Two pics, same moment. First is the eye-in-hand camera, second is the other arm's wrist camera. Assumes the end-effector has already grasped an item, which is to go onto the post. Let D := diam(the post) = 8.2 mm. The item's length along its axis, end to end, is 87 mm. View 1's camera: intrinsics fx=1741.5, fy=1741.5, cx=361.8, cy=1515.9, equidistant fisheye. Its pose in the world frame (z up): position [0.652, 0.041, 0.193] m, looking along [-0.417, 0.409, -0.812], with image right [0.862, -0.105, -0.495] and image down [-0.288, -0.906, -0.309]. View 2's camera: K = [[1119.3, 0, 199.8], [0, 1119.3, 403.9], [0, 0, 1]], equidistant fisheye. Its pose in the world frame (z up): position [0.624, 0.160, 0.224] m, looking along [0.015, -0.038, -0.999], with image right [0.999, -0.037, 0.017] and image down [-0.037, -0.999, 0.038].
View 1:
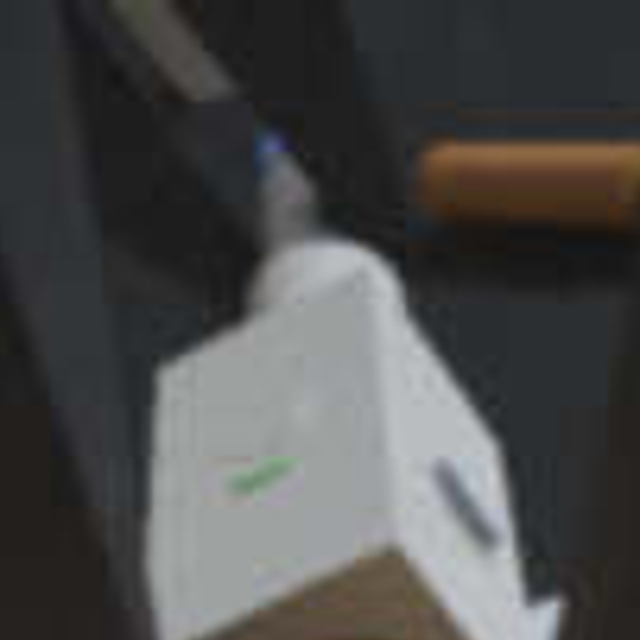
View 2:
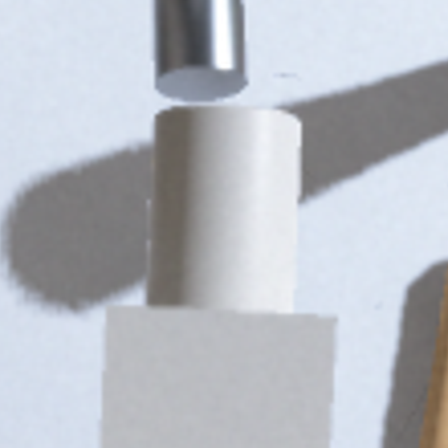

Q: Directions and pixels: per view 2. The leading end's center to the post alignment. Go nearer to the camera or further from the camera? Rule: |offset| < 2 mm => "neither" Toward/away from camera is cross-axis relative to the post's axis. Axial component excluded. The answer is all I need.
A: neither

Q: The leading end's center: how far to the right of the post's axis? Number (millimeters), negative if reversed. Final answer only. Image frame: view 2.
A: 2

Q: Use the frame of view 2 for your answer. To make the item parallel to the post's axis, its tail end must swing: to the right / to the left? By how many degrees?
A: 5° right

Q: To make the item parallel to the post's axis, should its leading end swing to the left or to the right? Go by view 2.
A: left

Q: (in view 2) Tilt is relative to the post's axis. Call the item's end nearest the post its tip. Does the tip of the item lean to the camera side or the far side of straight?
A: It leans to the camera side, by 10°.

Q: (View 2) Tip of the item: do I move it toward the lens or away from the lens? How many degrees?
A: Away from the lens, 10°
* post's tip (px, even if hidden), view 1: [304, 307]
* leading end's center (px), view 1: [324, 304]
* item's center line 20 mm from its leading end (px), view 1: [333, 428]
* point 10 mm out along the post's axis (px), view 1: [304, 344]
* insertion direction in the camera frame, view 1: [-0.03, -0.85, 0.52]
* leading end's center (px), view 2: [227, 117]
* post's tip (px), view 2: [201, 84]
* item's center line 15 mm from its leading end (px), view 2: [219, 290]
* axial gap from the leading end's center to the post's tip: 3 mm
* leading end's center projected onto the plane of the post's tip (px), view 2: [226, 82]
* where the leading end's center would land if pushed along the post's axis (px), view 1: [323, 292]

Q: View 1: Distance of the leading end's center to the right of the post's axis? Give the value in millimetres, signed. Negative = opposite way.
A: 2

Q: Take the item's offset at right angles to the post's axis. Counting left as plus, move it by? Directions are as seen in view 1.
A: 2 mm

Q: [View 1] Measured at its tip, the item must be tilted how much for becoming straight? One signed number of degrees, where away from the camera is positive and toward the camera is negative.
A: +11°

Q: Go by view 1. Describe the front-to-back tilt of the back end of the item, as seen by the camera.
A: Leaning away from the camera
